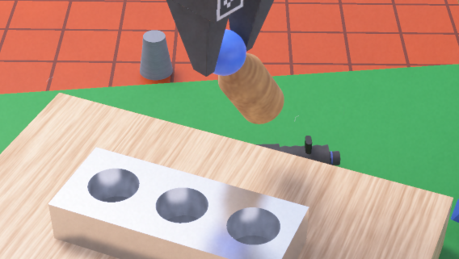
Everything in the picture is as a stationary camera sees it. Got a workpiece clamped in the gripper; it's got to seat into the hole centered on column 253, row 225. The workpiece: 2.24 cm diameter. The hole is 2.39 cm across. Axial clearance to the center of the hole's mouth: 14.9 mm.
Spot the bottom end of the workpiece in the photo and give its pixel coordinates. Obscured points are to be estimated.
[262, 103]

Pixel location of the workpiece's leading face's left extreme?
[241, 105]

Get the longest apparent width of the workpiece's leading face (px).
44 px

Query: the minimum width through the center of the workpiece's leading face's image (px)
37 px

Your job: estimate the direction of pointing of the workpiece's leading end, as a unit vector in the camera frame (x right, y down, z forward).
[0.33, 0.33, 0.89]

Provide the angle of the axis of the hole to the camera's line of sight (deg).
46°

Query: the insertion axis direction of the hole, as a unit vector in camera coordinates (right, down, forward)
[-0.02, 0.74, 0.67]

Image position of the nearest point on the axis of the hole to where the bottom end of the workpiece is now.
[254, 200]

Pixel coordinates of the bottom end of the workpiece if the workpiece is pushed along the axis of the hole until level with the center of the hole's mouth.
[261, 127]

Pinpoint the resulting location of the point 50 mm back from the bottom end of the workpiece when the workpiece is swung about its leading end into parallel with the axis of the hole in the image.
[265, 13]

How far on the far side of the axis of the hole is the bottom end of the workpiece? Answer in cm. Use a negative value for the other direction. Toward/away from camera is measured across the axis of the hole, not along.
7.03

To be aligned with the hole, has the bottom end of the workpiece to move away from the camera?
No

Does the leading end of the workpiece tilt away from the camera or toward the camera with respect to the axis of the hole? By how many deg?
Away, 28°

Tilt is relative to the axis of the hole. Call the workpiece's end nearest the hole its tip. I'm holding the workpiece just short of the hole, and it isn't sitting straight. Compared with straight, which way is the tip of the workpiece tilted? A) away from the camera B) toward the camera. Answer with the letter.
A

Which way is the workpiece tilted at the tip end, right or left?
Right

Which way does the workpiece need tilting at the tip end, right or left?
Left
